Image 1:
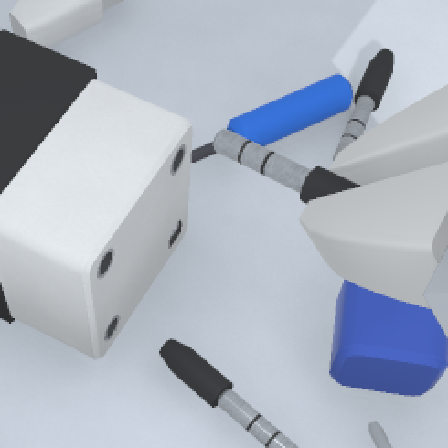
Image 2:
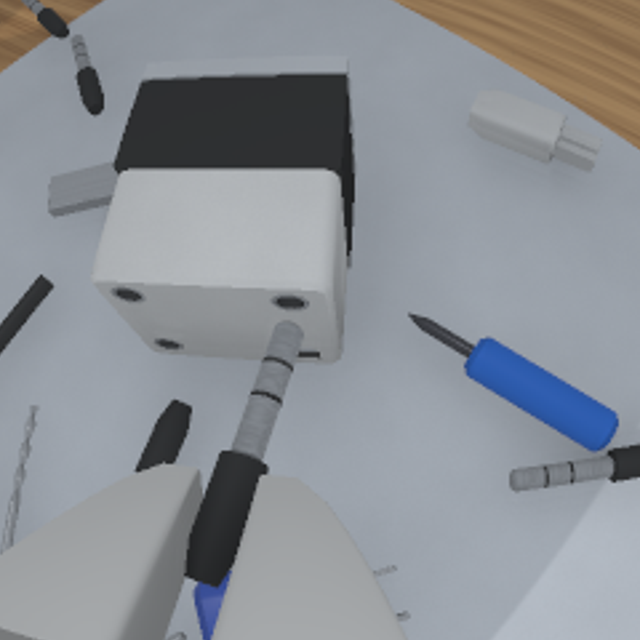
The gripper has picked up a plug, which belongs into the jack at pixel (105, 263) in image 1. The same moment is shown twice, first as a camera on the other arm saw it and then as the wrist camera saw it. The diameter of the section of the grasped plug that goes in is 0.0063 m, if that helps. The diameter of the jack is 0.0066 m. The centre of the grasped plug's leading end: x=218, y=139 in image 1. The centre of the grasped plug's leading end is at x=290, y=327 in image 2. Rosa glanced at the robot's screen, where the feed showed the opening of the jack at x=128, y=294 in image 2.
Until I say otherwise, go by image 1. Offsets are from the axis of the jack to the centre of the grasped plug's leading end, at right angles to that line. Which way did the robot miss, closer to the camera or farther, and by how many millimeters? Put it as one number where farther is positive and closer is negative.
+15.6 mm
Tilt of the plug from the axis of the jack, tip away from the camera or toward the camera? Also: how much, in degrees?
away, 13°
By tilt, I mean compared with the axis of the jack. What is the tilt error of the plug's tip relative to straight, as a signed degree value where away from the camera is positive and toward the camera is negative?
+13°
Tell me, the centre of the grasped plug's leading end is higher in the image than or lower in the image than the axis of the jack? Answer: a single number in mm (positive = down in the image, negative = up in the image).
-41.6
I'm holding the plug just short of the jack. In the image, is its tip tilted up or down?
Up
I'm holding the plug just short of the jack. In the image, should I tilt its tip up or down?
Down
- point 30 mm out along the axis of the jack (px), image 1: x=204, y=311
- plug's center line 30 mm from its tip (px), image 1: x=310, y=184
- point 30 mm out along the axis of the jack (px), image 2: x=103, y=412
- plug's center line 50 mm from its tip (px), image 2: x=208, y=561
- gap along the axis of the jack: 10.6 mm
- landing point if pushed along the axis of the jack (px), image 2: x=295, y=281
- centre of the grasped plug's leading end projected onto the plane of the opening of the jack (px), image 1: x=183, y=124
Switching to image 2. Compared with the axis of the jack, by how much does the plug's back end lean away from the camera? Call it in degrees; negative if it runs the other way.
-5
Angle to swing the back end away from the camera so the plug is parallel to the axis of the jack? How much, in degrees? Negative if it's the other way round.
5
